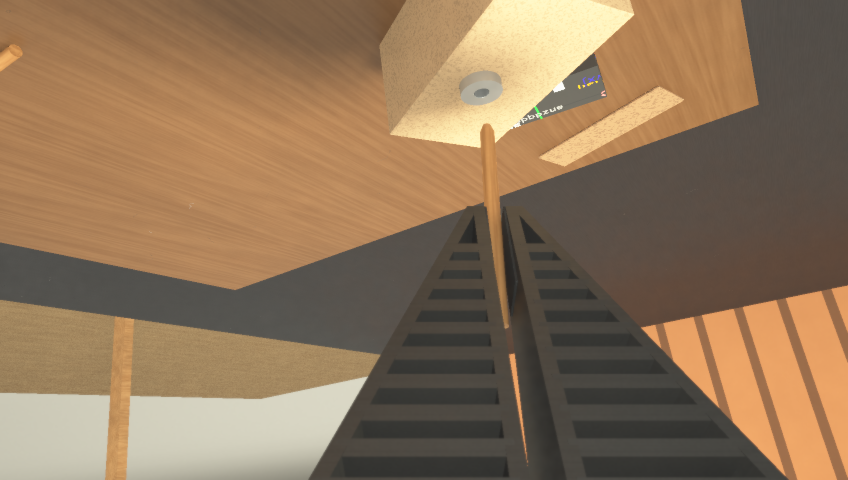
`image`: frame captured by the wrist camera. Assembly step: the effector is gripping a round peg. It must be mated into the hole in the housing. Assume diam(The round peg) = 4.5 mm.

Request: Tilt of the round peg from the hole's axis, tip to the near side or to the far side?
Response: Far side
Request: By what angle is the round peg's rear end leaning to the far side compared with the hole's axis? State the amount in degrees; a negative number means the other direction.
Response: -10
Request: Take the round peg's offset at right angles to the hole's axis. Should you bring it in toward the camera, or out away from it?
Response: Out away from it
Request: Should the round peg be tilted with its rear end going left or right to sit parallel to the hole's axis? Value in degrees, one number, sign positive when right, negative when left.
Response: 5
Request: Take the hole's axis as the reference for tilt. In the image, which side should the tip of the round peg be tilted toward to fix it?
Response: Left
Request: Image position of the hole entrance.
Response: [481, 93]
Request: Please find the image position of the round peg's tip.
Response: [486, 126]
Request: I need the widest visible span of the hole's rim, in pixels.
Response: 16
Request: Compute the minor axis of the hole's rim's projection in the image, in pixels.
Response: 9
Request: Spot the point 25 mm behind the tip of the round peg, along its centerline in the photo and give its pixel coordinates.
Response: [491, 192]
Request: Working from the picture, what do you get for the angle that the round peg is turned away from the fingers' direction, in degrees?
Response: 20
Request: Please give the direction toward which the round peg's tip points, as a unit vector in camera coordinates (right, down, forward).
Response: [0.00, -0.87, 0.49]
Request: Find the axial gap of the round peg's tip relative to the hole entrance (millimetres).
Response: 13.5
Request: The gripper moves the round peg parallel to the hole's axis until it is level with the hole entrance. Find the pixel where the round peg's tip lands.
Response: [480, 89]
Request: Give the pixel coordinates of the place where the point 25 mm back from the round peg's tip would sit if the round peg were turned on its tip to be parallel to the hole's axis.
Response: [499, 198]
